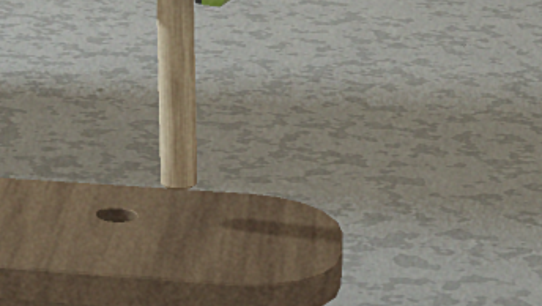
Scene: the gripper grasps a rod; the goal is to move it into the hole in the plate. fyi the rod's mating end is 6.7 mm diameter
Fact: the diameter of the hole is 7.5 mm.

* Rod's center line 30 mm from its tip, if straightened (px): [184, 29]
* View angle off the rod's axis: 71°
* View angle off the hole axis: 69°

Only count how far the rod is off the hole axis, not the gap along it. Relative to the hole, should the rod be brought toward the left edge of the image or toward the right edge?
It should be brought toward the left edge.

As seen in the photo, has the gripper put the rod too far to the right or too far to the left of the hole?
It has put it too far to the right.
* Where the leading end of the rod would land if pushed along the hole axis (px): [177, 217]

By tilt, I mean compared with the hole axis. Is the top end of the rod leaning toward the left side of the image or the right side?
Left side
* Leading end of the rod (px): [179, 185]
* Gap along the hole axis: 6.4 mm
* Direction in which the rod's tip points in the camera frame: [0.07, 0.96, 0.27]
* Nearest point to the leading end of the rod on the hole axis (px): [117, 183]
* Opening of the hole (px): [116, 214]
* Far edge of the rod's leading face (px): [179, 180]
